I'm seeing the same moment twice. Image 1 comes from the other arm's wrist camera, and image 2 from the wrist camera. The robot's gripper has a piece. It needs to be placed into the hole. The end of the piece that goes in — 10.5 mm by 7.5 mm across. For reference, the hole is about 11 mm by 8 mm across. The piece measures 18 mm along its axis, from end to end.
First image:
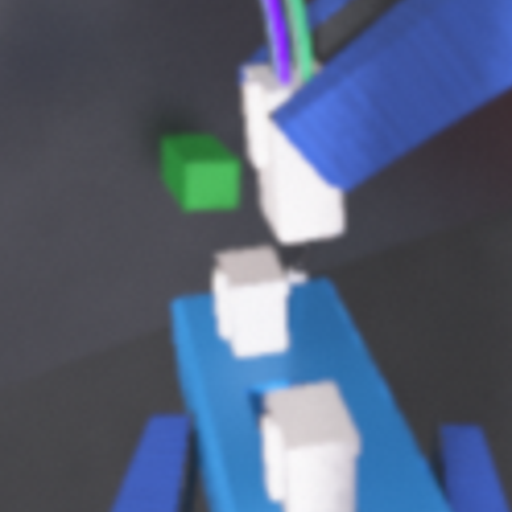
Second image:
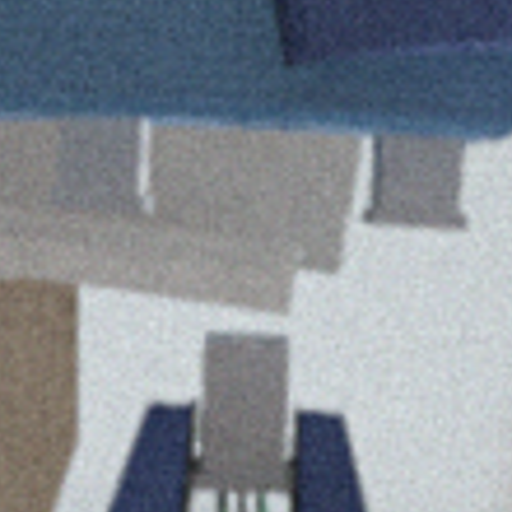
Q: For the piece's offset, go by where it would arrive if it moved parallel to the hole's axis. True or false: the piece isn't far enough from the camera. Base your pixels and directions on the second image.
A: True
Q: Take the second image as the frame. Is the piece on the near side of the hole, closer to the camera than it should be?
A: Yes
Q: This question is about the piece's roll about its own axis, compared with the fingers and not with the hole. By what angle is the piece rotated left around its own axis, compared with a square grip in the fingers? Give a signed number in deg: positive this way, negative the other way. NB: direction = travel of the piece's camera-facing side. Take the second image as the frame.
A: 0
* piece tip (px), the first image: (302, 221)
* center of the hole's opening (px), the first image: (281, 404)
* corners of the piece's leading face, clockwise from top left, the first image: (262, 210), (321, 200), (344, 233), (281, 243)
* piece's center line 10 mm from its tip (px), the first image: (296, 144)
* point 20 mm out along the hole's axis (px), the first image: (273, 269)
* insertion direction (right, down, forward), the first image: [0.02, 0.79, 0.61]
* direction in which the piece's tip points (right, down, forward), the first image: [0.05, 0.78, 0.62]
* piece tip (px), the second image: (248, 337)
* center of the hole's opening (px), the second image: (262, 126)
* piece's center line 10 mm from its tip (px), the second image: (244, 417)
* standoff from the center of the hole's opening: 26 mm
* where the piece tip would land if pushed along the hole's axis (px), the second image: (259, 125)
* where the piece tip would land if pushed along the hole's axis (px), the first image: (308, 398)
